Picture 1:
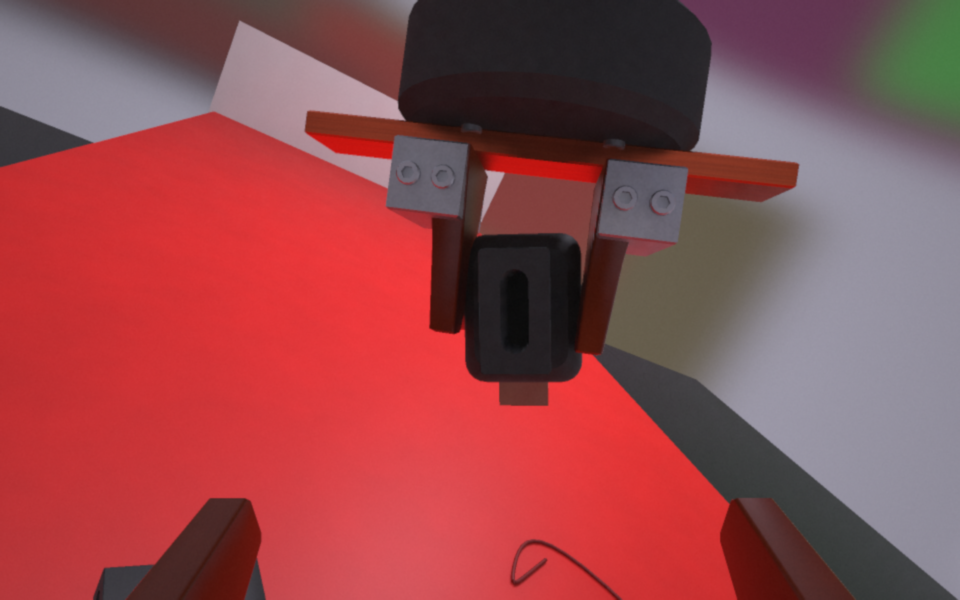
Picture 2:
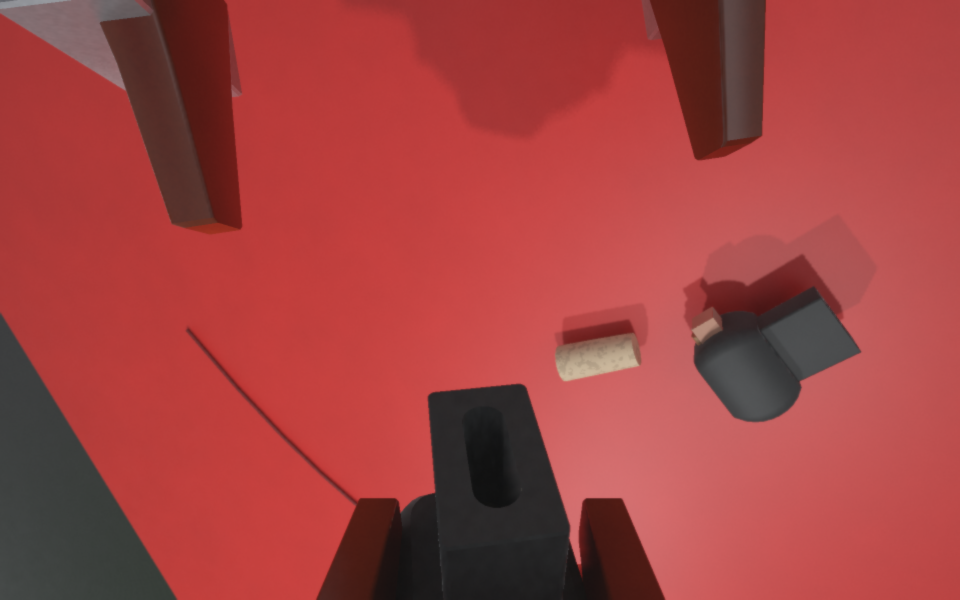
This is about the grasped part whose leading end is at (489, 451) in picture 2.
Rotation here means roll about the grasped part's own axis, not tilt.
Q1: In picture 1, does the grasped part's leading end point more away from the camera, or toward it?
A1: toward
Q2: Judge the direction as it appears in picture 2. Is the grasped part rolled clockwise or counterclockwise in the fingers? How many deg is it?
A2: counterclockwise, 9°
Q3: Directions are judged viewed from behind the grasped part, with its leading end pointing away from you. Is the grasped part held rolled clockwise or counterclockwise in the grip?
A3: clockwise
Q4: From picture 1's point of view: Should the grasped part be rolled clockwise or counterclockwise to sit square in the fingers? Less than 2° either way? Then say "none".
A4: clockwise
